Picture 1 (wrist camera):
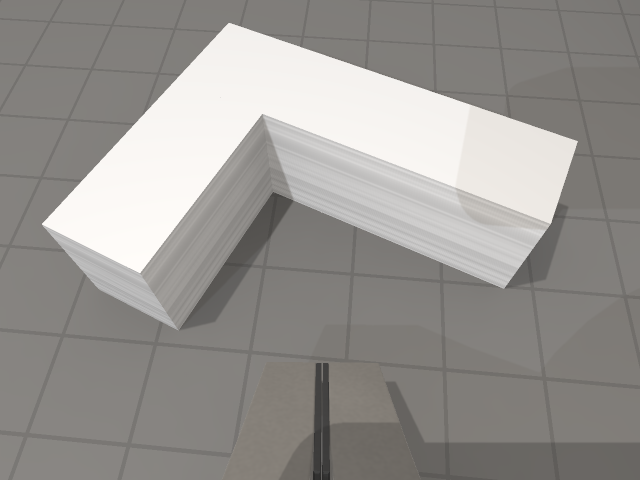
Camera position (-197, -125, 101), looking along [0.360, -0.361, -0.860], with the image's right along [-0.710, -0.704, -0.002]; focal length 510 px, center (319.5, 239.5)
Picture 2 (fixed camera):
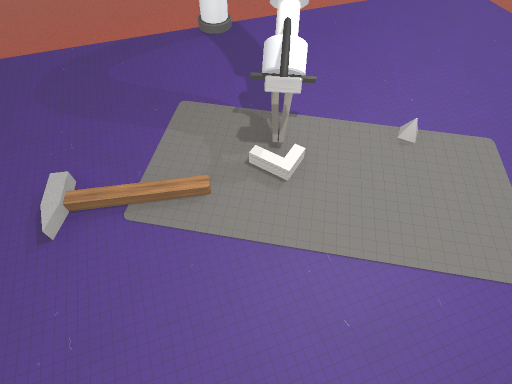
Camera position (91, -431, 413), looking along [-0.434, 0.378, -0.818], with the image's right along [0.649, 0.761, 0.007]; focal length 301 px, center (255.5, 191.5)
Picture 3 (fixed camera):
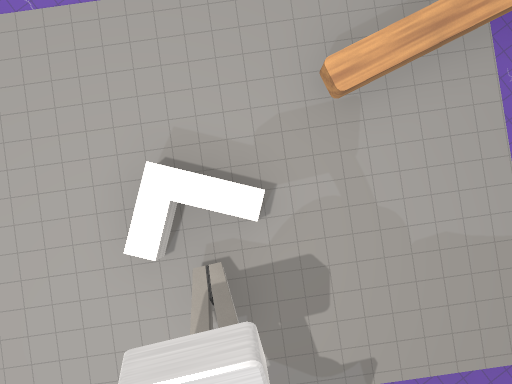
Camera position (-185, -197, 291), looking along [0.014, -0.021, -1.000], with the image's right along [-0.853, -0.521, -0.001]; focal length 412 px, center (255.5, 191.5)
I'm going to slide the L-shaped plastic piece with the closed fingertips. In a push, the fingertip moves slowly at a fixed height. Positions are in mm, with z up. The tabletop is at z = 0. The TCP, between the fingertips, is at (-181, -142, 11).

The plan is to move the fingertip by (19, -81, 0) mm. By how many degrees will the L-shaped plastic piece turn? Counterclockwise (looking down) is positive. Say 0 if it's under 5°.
47

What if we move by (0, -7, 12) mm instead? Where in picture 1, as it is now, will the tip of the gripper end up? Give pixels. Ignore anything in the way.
(354, 337)

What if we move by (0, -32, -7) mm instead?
(429, 288)
